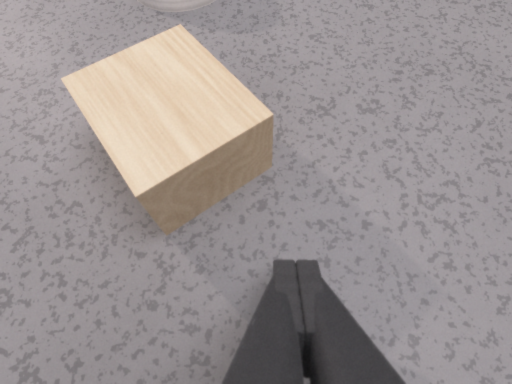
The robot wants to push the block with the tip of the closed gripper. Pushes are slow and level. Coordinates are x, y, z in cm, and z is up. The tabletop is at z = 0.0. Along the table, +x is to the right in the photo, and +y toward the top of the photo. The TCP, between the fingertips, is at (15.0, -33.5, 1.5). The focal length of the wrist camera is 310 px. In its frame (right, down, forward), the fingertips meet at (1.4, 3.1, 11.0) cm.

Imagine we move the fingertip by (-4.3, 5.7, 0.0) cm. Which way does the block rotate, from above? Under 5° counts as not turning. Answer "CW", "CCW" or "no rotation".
no rotation
